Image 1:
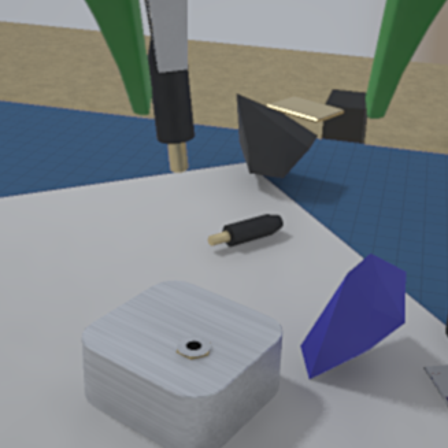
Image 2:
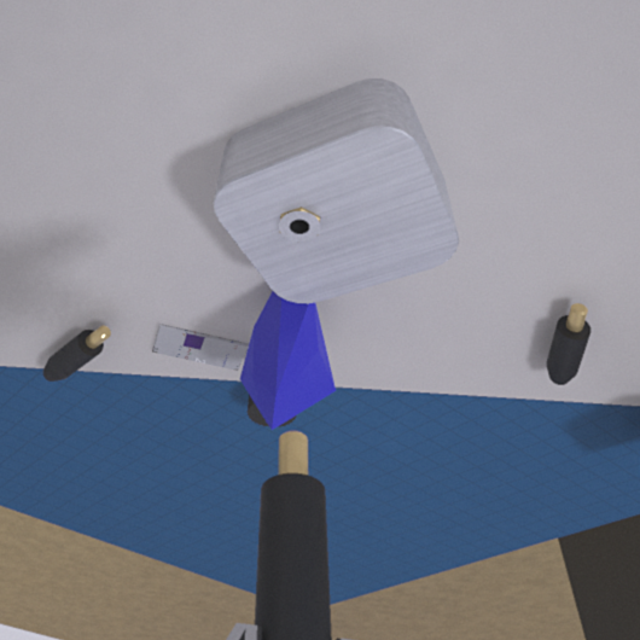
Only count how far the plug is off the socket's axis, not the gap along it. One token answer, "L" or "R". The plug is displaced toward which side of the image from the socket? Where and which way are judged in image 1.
L

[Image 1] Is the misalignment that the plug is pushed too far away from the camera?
No

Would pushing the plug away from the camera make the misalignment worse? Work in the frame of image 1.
No

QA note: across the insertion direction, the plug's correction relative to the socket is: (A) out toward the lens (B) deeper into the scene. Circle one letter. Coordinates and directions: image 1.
B

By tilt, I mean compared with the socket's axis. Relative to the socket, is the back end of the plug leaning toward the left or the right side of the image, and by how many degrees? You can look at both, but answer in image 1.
Toward the left side, 6 degrees

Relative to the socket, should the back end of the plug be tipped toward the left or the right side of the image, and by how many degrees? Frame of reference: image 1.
Toward the right side, 6 degrees

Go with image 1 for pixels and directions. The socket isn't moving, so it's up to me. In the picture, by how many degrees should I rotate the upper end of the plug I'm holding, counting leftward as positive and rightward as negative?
-6°
